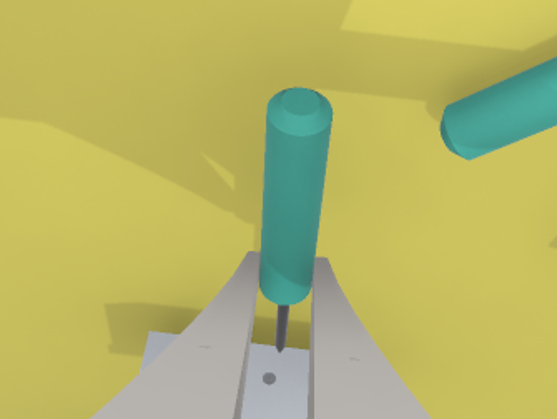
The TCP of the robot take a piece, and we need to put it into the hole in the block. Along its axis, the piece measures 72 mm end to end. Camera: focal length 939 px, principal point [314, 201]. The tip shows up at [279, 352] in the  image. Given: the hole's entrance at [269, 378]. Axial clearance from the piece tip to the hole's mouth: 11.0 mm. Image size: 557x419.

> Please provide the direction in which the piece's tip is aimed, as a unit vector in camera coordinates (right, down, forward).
[-0.07, 0.61, 0.79]
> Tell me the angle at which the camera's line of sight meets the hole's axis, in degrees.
27°
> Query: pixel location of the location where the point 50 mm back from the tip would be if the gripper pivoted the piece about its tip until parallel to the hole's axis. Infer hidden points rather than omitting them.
[292, 198]
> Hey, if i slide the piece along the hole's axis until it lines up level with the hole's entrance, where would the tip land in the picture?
[277, 378]
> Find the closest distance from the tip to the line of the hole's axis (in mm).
1.7 mm
